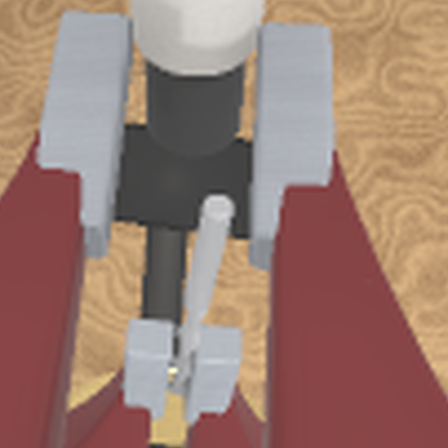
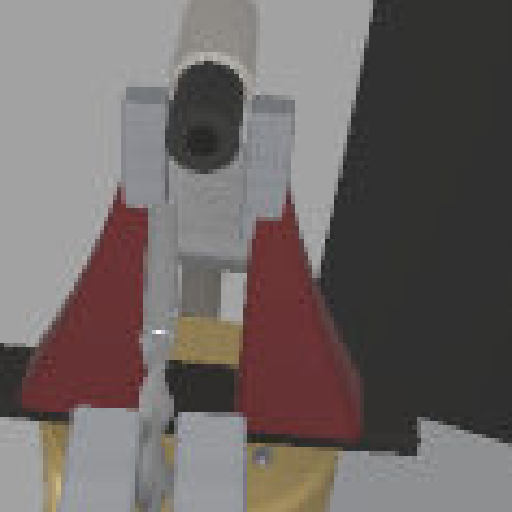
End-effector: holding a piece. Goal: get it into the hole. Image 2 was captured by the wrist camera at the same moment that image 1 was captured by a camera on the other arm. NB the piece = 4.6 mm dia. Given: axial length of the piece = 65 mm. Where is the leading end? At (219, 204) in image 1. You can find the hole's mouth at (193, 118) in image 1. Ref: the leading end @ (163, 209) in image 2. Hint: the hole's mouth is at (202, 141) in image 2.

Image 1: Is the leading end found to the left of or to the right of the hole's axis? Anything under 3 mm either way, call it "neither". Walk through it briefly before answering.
Leading end at (219, 204), hole at (193, 118)
Gap along the axis ≈ 21.1 mm
Pushed straight in, it lands at (224, 120)
Its miss has a component of 31.1 px to the right
Scale that way ≈ 7.38 px/mm
Offset = 31.1 / 7.38 = 4.2 mm
So: Right
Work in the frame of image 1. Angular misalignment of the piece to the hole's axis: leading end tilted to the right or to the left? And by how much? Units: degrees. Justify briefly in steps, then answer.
Leading end at (219, 204)
50 mm back along its center line: (183, 355)
If it were straight, that would be at (208, 346)
The difference has a component of 24.4 px to the left
At about 5.36 px/mm, that's 24.4 / 5.36 = 4.6 mm
Its tail end leans asin(4.6 / 50) = 5° that way, so its leading end points to the right
So: Right, 5°
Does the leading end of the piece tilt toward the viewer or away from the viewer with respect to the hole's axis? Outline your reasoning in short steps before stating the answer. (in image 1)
Leading end at (219, 204)
50 mm back along its center line: (183, 355)
If it were straight, that would be at (208, 346)
The difference has a component of 11.2 px toward the viewer
At about 4.72 px/mm, that's 11.2 / 4.72 = 2.4 mm
Its tail end leans asin(2.4 / 50) = 3° that way, so its leading end points away from the viewer
So: Away
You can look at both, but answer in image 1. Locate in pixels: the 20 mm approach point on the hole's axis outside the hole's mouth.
(191, 198)
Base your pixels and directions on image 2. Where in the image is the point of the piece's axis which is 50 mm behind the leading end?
(154, 465)
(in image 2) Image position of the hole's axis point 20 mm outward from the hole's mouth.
(191, 207)
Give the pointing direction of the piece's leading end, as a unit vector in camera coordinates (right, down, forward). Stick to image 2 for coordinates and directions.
[0.02, -0.66, 0.75]
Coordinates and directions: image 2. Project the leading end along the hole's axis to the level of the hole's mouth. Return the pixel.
(177, 139)
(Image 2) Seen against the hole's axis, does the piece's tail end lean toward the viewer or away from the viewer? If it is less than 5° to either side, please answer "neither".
neither
